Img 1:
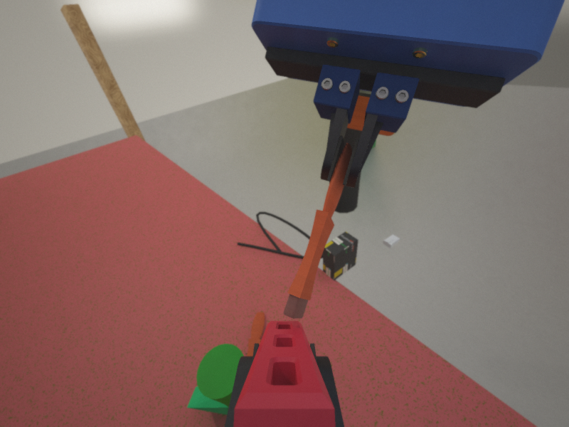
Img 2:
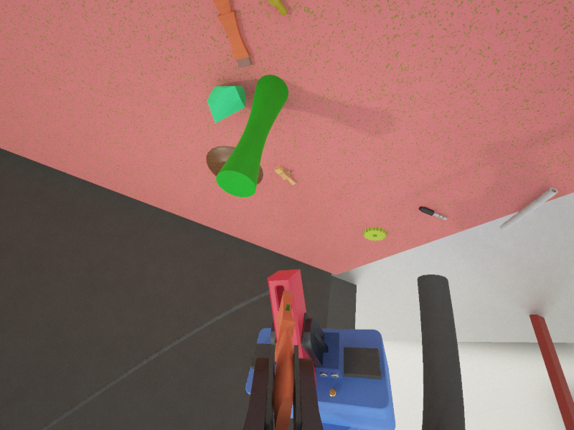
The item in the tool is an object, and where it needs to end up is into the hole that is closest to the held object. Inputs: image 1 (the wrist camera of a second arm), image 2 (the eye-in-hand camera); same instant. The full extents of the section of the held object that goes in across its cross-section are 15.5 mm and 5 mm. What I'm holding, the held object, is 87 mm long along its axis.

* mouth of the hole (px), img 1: (284, 325)
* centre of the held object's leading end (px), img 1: (293, 316)
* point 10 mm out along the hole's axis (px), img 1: (284, 301)
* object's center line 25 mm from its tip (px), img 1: (311, 261)
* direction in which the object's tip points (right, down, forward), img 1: [-0.35, 0.90, -0.25]
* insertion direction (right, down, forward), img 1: [0.00, 0.96, -0.27]
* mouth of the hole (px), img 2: (281, 298)
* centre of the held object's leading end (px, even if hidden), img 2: (284, 302)
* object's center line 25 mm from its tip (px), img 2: (284, 319)
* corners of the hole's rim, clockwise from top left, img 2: (275, 286), (283, 286), (286, 311), (279, 311)
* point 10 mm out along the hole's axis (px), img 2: (275, 304)
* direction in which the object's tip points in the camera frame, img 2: [-0.01, 0.02, 1.00]
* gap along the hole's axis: 3.9 mm
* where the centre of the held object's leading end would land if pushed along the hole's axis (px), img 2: (286, 300)
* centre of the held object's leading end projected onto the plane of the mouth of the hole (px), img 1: (293, 325)
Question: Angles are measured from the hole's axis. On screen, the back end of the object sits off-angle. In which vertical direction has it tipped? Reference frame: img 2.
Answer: Up
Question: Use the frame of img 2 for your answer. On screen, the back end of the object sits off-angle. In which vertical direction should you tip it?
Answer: Down
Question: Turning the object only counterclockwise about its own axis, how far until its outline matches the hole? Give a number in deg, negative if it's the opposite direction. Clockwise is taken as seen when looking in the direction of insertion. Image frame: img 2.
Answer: 21
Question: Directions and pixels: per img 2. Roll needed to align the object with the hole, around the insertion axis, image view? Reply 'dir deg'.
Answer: ccw 21
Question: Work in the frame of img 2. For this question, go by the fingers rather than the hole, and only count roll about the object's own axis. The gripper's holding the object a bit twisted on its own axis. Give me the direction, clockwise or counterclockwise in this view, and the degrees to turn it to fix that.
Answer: Counterclockwise, 12°
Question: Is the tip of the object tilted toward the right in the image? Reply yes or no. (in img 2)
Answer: no
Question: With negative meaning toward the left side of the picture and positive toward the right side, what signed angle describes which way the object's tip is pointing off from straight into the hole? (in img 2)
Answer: -20°
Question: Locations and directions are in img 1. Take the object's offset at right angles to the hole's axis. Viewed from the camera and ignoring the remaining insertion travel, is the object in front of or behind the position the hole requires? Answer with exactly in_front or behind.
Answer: in_front
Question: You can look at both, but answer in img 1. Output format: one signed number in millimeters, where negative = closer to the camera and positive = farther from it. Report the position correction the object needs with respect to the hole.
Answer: 1.3
